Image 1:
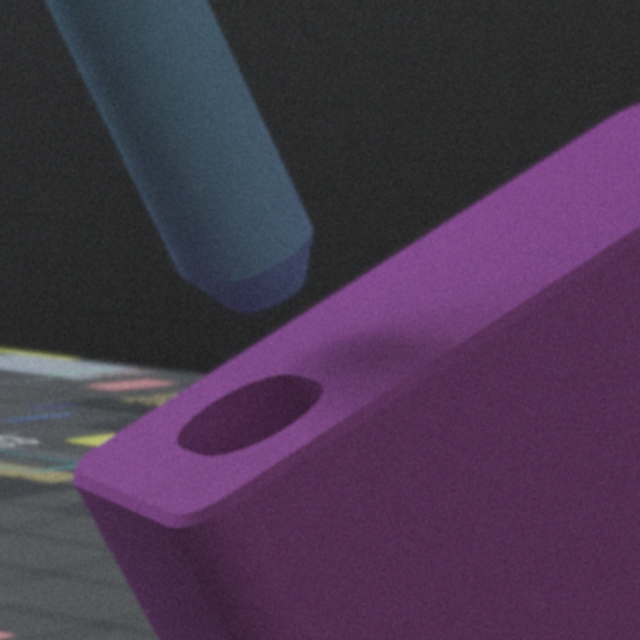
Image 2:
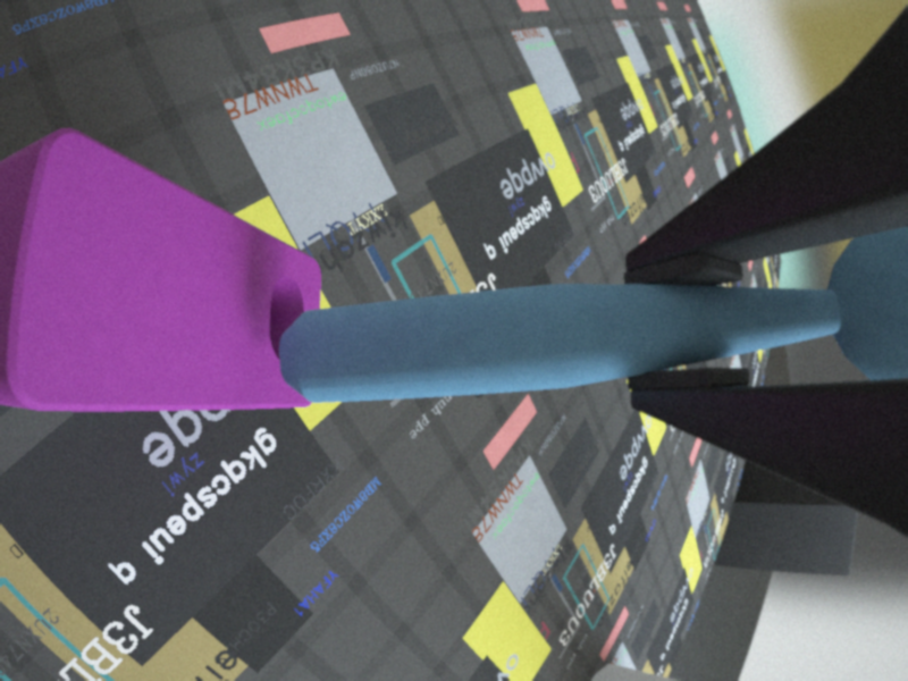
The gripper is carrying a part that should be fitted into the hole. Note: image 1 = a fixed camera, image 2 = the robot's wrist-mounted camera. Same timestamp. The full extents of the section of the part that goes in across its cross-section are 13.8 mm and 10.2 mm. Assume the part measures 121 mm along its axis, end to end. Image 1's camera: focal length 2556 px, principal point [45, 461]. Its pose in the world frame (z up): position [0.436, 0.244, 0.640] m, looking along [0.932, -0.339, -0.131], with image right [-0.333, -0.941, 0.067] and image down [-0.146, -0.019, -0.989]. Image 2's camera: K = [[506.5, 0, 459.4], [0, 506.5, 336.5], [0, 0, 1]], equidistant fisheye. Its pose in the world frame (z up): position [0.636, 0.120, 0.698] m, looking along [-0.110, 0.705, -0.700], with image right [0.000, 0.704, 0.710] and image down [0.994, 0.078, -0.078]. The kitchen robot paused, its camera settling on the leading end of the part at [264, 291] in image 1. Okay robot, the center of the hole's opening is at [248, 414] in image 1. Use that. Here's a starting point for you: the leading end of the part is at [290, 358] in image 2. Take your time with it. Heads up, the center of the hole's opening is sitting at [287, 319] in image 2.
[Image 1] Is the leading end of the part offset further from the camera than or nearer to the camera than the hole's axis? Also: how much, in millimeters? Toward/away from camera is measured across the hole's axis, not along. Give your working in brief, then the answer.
Image 1: leading end at [264, 291], hole at [248, 414]
Image 2: leading end at [290, 358], hole at [287, 319]
Let g be the gap along the axis, d the offset away from image 1's camera, and s the offset to the right in image 1
s ≈ 5.8 mm
In image 1 it looks 8.5 mm out along the axis: 0.95 g + 0.31 d = 8.5
In image 2 it looks 5.8 mm across the axis (down is positive): 0.89 d - 0.46 s = 5.8
Solving: g = 5.8 mm, d = 9.5 mm
Final answer: Further, 9.5 mm
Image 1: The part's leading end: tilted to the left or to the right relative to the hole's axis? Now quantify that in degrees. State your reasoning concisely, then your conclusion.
Leading end at [264, 291]
20 mm back along its center line: [164, 81]
If it were straight, that would be at [158, 80]
The difference has a component of 4.8 px to the right
At about 12.41 px/mm, that's 4.8 / 12.41 = 0.4 mm
Its tail end leans asin(0.4 / 20) = 1° that way, so its leading end points to the left
Final answer: Left, 1 degree
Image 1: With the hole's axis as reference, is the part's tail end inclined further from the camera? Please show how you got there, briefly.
If it were straight, the part would be seen about 74° from end-on
It's seen about 71° from end-on
Its tail end leans 74 - 71 = 3° nearer to the camera, so its leading end points further from the camera
Final answer: No
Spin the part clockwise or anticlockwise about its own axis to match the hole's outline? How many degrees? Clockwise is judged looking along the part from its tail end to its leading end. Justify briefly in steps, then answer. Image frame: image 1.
Across its leading end, its midline runs from [235, 310] to [294, 272]
Matched to the hole, that would run from [235, 310] to [294, 272]
So it's rolled about 0°
Final answer: 0 degrees
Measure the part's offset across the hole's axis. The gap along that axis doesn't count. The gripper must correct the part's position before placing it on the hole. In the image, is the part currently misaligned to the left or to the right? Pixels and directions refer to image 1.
To the right
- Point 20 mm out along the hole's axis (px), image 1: [137, 199]
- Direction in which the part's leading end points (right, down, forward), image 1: [0.44, 0.83, 0.35]
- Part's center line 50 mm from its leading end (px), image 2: [634, 329]
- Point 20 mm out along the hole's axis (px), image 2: [396, 315]
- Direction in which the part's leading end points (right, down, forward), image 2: [-0.98, 0.08, 0.19]
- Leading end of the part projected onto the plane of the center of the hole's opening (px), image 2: [258, 358]
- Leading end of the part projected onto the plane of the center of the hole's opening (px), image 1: [294, 350]
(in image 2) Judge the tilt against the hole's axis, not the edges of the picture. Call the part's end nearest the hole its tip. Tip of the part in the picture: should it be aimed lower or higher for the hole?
higher
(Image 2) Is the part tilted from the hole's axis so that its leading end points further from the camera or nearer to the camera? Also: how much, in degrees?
0 degrees
